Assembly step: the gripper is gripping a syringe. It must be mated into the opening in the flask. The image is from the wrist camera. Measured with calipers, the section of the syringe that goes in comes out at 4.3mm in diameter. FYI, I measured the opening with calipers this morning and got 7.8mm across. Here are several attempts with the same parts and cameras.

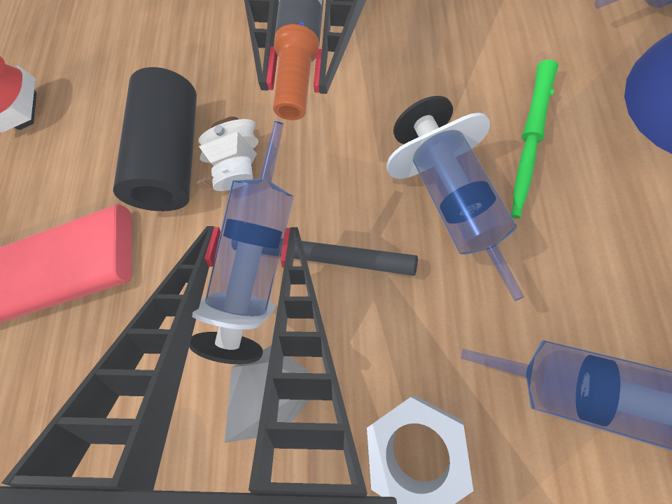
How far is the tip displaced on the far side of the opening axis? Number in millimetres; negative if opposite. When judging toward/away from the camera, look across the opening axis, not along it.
1.7
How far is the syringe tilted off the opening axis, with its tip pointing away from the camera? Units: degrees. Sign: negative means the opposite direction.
-17
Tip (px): (279, 122)
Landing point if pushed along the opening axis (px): (280, 113)
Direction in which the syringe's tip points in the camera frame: [0.24, -0.97, -0.06]

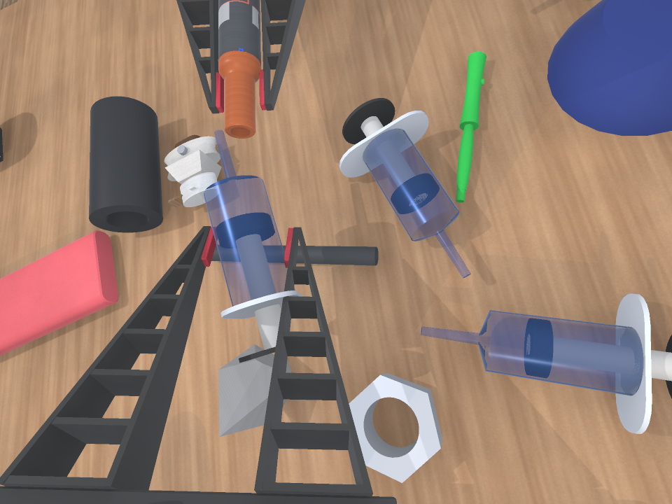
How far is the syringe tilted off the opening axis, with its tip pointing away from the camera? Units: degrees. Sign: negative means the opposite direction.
4
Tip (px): (218, 132)
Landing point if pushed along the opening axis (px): (218, 130)
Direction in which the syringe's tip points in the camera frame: [-0.30, -0.94, 0.19]

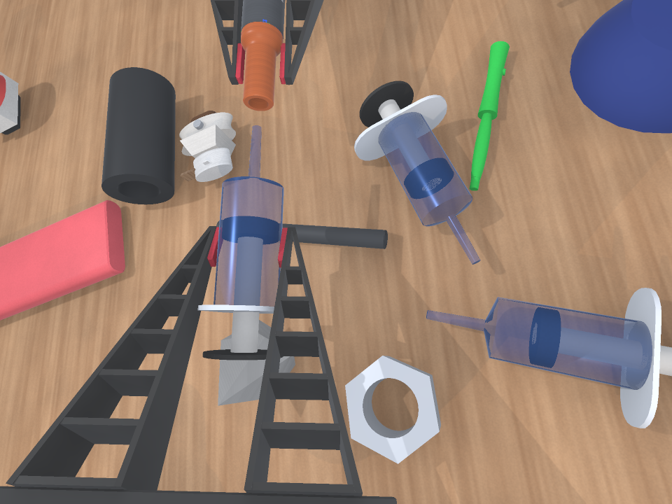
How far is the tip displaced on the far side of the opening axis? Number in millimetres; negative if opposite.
0.0
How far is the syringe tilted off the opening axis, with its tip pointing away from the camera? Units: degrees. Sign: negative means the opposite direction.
0
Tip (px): (257, 127)
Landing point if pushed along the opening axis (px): (258, 103)
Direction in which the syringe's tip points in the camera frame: [0.02, -0.98, 0.19]
